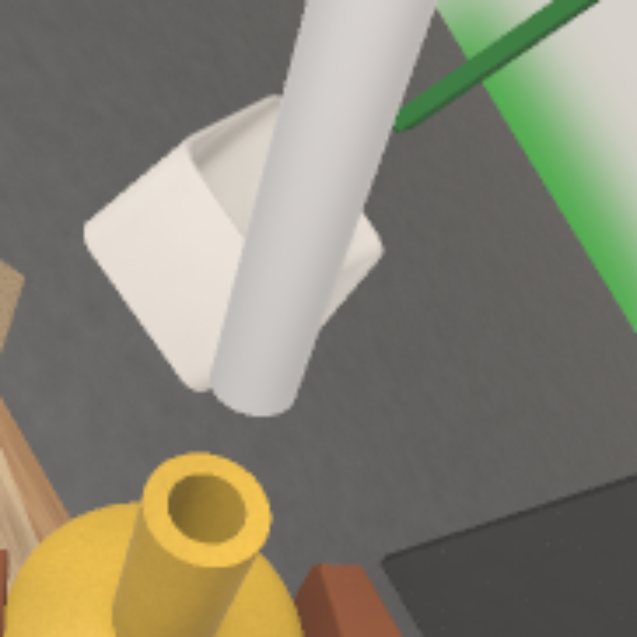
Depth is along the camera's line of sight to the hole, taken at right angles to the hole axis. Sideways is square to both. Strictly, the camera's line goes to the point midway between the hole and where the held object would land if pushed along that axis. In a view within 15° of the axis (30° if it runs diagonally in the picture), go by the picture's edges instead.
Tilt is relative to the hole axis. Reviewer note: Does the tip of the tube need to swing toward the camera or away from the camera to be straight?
The tip needs to swing 8° away from the camera.

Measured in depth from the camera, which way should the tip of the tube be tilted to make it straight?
Away from the camera

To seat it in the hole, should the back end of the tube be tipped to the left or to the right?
right
